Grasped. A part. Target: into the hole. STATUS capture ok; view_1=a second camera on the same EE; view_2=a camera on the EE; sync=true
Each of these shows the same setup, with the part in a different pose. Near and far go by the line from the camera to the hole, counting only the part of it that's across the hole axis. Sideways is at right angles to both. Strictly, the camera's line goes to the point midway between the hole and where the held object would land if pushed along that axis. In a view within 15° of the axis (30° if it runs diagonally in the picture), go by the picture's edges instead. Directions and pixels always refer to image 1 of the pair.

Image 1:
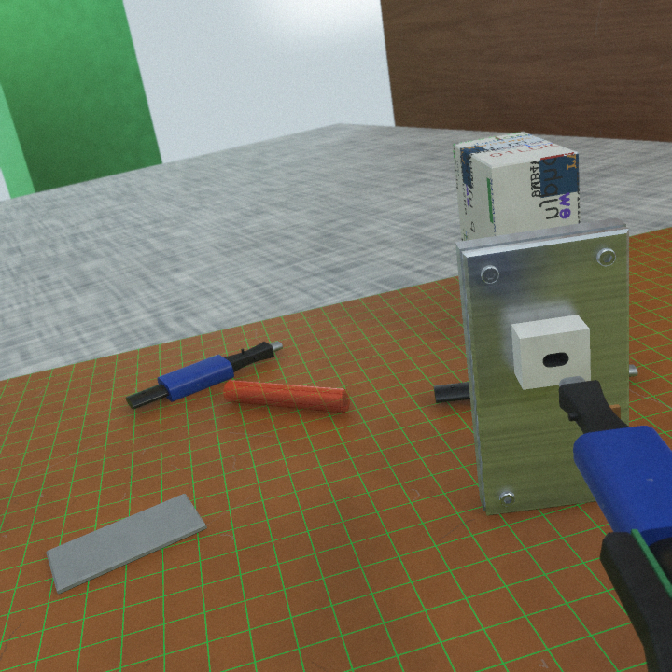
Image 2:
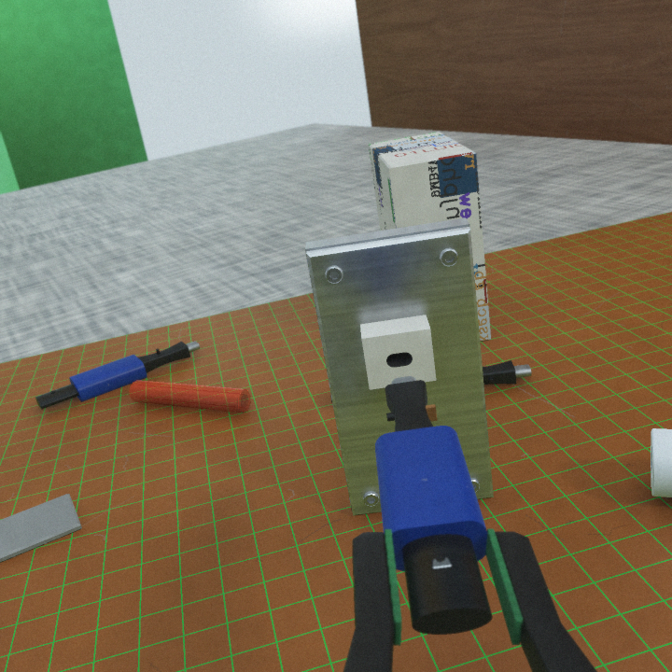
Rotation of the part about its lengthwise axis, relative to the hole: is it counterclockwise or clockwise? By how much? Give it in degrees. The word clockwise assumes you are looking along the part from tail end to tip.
0°

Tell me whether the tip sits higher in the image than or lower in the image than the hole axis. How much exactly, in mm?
0 mm

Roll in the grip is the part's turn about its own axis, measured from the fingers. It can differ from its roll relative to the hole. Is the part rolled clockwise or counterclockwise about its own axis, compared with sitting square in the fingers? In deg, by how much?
Counterclockwise, 9°

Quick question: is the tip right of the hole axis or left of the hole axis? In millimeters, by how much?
0 mm

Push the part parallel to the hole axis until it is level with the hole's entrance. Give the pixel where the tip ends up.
x=555, y=359

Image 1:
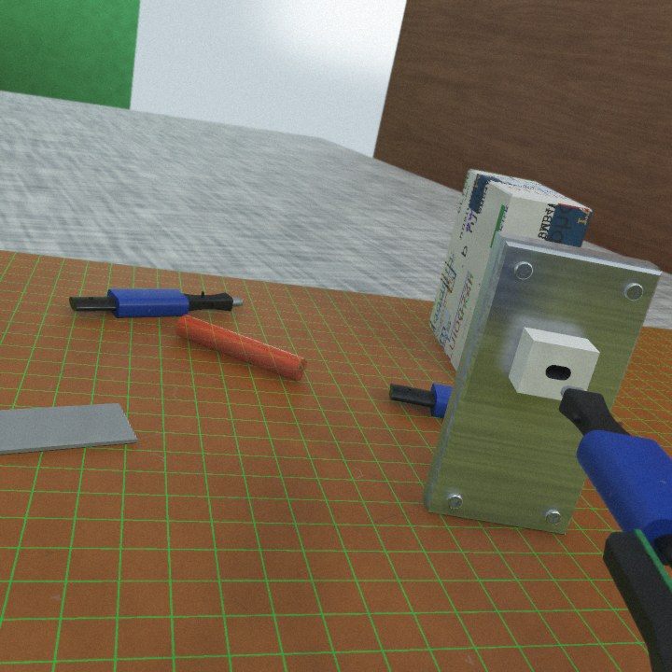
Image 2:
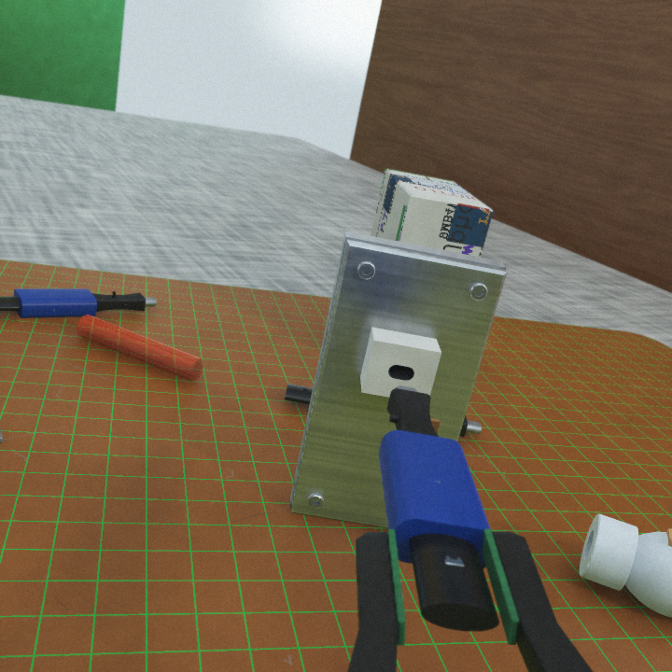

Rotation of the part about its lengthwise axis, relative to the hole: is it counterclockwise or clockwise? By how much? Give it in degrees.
0°

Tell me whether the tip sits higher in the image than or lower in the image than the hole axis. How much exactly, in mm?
0 mm

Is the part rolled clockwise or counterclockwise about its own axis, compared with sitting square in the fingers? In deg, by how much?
Clockwise, 11°

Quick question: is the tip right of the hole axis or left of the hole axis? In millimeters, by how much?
0 mm

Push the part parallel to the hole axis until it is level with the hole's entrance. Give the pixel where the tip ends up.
x=558, y=372

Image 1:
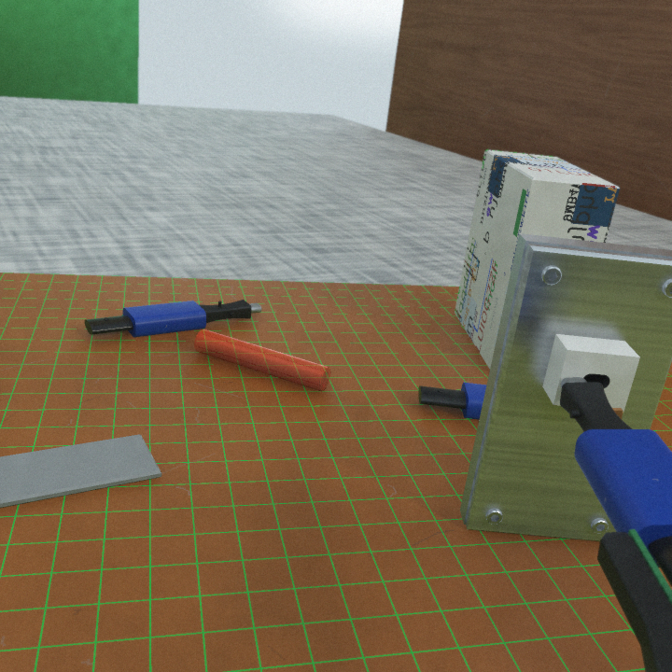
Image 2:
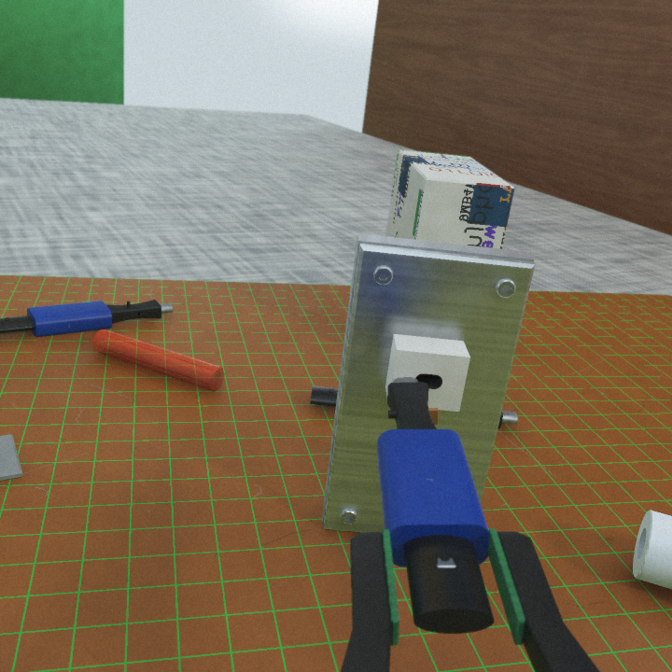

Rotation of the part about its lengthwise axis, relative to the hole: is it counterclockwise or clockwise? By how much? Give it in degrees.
Counterclockwise, 7°

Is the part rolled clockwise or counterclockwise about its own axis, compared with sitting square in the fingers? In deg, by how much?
0°

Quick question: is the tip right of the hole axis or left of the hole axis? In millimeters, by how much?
Left, 4 mm

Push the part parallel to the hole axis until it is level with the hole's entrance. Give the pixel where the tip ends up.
x=572, y=382

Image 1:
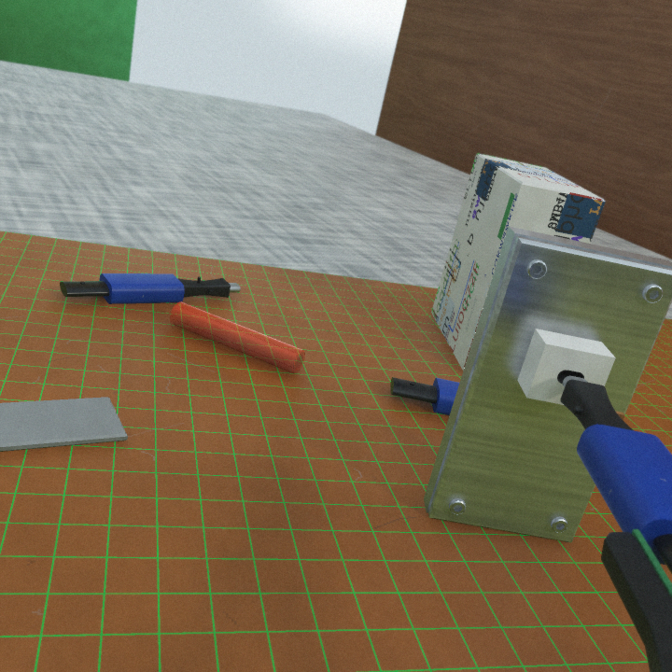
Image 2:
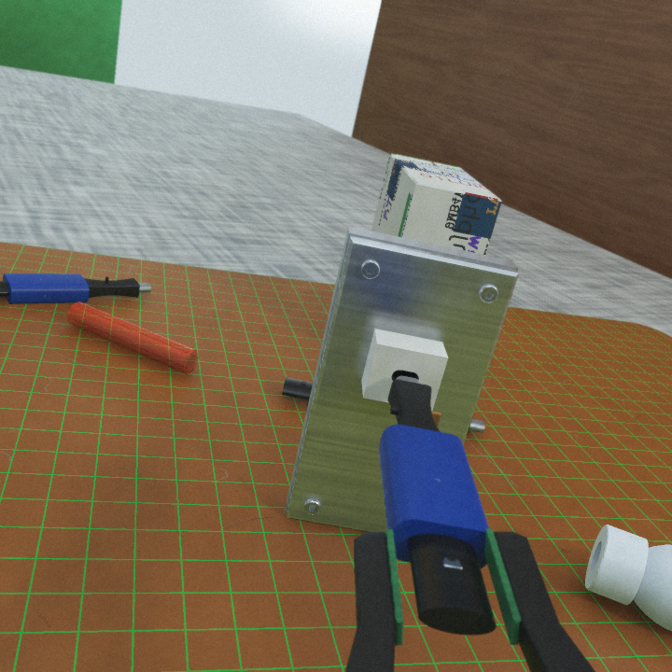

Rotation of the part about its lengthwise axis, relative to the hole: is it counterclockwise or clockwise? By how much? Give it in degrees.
0°

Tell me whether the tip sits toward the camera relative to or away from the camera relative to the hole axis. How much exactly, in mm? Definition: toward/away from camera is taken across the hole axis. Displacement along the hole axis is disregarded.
0 mm

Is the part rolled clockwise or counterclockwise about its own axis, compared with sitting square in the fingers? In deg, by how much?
Clockwise, 12°

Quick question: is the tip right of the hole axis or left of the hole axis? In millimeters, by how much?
0 mm

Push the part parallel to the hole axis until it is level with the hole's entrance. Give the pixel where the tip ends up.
x=571, y=378

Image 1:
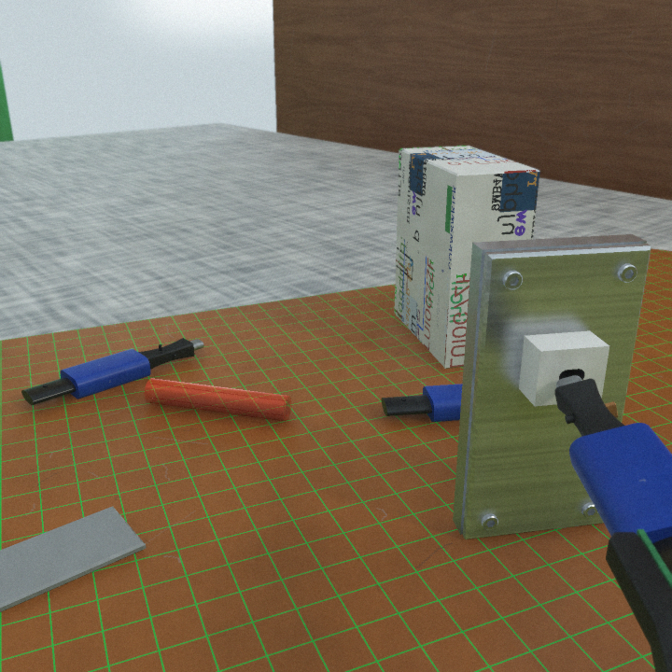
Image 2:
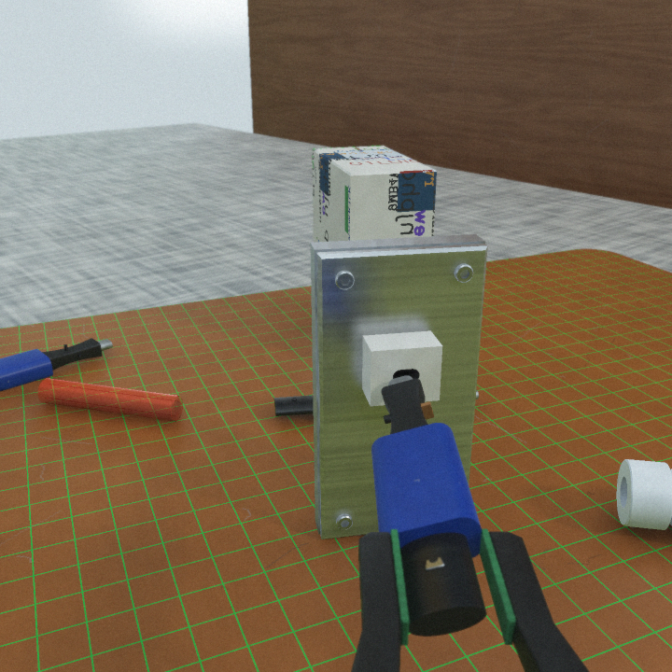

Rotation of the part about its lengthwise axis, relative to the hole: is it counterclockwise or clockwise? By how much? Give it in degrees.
Counterclockwise, 17°

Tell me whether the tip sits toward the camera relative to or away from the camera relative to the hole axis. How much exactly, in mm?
Toward, 1 mm

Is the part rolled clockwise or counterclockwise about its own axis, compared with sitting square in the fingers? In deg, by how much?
Counterclockwise, 17°

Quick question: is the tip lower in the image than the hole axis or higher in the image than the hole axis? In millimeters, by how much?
Lower, 1 mm

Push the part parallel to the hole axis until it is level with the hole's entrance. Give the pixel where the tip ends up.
x=564, y=379

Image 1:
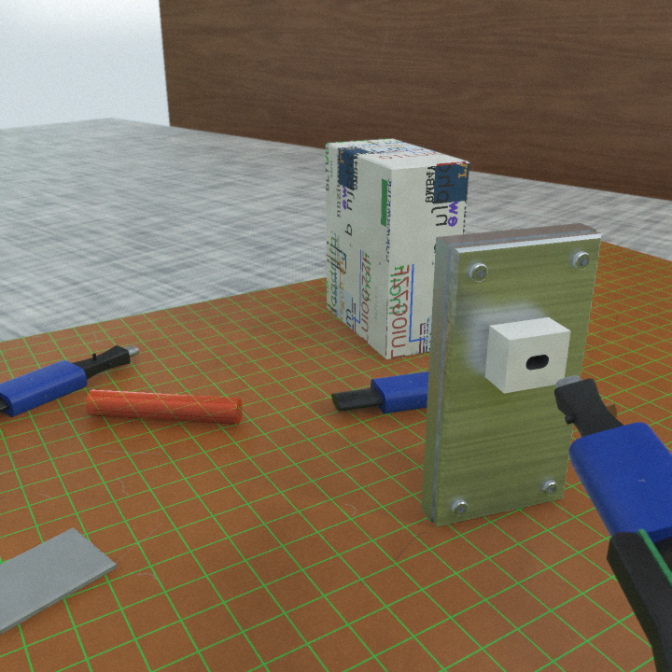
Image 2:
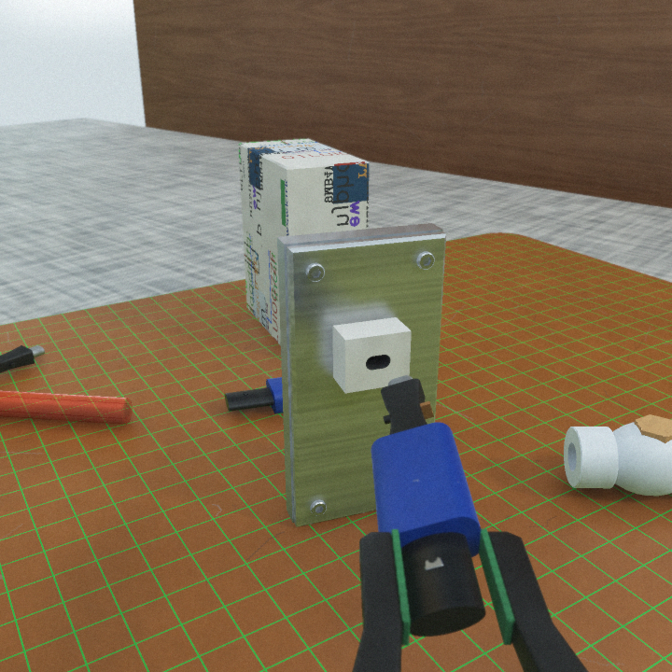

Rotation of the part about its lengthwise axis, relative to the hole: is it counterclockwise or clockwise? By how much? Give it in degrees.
Counterclockwise, 18°

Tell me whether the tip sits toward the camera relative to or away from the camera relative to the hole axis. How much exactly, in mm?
Away, 1 mm

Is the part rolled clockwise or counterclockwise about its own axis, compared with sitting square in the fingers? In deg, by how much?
Counterclockwise, 18°

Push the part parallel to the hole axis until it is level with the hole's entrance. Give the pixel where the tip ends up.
x=541, y=363
